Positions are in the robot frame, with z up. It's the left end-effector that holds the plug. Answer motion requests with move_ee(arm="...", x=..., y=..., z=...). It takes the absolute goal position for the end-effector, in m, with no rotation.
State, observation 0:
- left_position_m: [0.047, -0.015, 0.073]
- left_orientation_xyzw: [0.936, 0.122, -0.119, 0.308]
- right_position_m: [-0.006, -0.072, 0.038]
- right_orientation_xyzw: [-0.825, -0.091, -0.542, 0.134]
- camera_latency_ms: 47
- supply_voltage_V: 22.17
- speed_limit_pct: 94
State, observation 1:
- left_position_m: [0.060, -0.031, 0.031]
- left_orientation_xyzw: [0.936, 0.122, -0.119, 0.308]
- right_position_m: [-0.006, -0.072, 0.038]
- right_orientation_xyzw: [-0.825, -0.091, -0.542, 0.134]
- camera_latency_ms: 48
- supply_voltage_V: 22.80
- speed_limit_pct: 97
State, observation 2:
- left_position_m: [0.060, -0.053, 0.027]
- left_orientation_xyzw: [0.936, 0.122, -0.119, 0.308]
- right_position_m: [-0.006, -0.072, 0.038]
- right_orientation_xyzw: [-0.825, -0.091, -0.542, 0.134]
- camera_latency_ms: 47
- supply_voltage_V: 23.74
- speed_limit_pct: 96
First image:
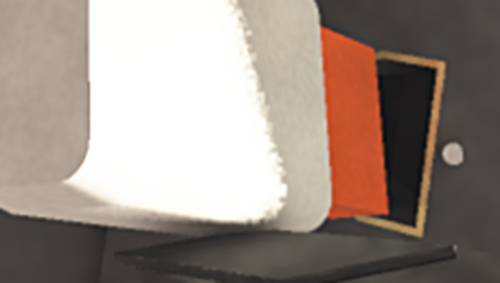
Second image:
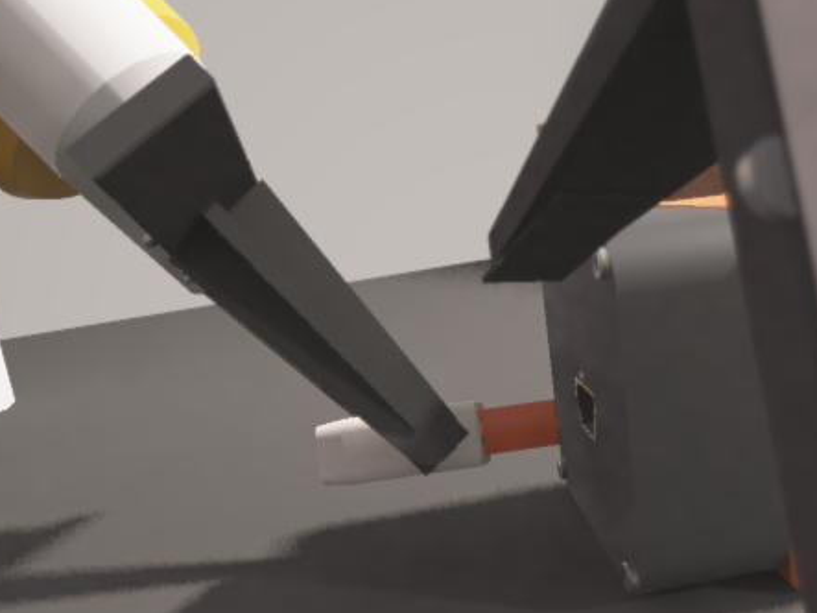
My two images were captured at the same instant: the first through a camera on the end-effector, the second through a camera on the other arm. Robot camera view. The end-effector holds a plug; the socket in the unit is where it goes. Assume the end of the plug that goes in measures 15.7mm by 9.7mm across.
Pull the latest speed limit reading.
96%
